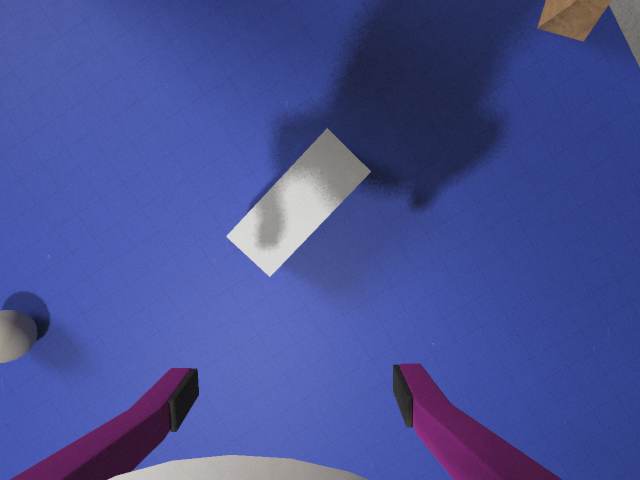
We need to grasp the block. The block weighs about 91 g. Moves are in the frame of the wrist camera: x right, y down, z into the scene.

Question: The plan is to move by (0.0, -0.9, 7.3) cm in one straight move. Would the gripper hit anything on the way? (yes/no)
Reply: no

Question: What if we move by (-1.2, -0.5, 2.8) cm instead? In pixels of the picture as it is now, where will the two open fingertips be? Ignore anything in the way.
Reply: (190, 344) and (350, 341)

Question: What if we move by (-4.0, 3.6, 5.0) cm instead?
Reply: (149, 415) and (288, 413)

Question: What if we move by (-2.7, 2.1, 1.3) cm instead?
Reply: (140, 424) and (316, 420)
